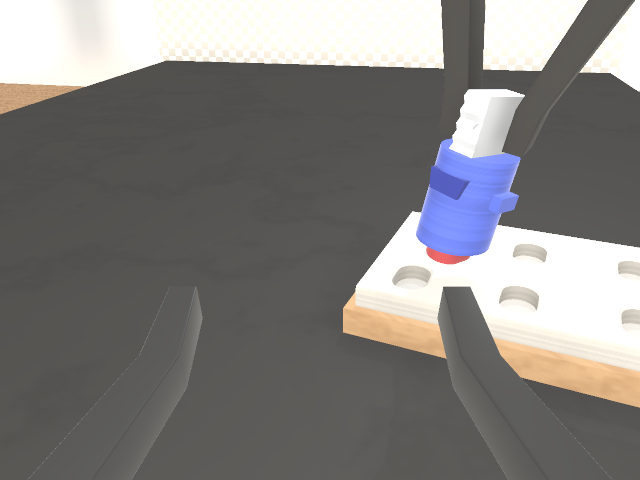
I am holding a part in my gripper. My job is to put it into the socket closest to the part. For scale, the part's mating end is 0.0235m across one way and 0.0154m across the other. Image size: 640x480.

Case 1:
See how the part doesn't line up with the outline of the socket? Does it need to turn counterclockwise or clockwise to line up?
counterclockwise

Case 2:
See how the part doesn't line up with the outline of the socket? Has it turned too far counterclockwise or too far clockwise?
clockwise

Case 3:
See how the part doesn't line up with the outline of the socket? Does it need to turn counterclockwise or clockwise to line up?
counterclockwise

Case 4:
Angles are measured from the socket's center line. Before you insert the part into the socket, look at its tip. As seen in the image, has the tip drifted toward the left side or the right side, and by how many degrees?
The left side, 10 degrees

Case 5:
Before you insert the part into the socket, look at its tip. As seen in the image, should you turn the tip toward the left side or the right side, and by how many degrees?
The right side, 10 degrees

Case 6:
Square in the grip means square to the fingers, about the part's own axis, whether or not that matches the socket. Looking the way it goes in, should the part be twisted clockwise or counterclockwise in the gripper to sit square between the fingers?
It should be twisted counterclockwise in the gripper.

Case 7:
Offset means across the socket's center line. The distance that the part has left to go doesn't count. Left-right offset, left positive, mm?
-15.1 mm

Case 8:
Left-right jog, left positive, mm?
15.1 mm

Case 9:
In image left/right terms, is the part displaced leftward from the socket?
No
